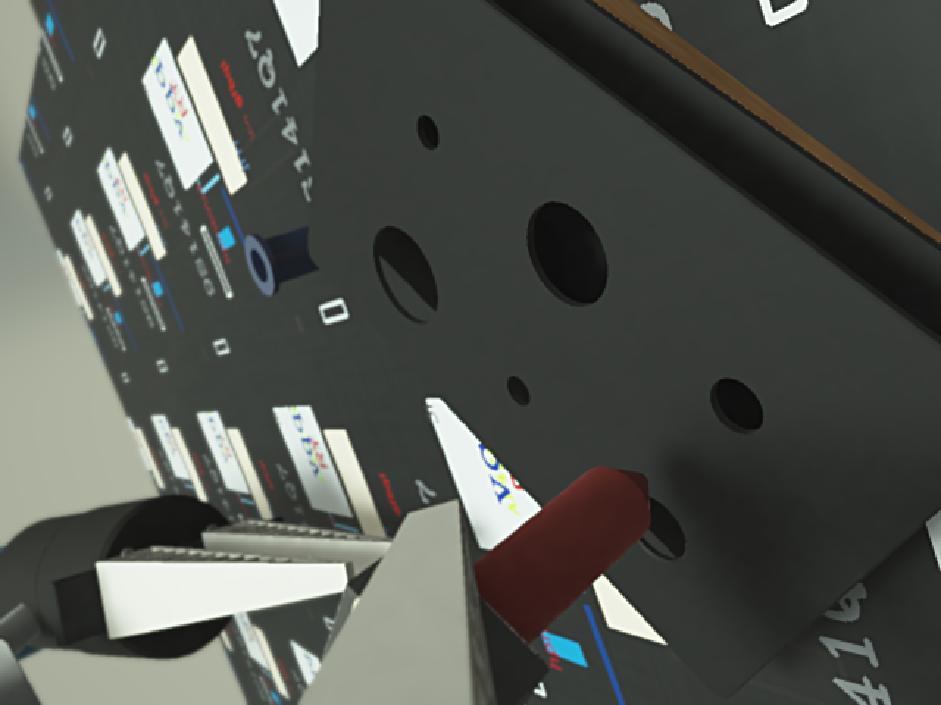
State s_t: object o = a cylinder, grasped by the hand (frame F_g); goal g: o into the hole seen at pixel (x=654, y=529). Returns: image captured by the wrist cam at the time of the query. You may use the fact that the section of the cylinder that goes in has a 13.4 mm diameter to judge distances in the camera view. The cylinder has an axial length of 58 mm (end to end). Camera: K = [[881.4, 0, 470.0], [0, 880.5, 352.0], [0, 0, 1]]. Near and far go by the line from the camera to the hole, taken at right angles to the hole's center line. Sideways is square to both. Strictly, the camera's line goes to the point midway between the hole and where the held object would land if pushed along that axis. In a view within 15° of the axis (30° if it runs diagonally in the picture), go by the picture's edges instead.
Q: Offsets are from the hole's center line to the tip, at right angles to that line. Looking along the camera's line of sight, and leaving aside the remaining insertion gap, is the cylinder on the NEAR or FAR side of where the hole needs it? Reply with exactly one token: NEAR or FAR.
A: NEAR
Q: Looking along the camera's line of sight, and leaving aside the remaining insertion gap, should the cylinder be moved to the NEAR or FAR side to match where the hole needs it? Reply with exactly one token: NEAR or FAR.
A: FAR
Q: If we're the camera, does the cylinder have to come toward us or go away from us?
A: away from us
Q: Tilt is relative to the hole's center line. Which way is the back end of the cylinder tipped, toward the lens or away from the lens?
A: Toward the lens
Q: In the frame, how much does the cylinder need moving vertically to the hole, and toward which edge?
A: 8.1 mm, toward the bottom edge
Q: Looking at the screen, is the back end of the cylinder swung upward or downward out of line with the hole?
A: downward
